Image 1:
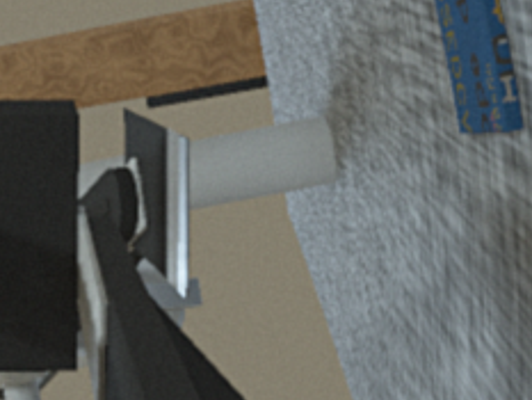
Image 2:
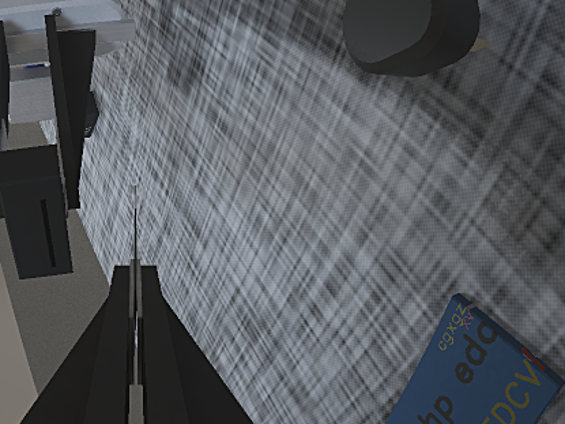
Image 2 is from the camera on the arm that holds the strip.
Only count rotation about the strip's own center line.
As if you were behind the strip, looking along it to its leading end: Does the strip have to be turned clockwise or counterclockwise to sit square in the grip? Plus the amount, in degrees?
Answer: counterclockwise, 1°
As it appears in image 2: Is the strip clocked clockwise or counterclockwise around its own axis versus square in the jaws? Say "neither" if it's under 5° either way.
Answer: neither
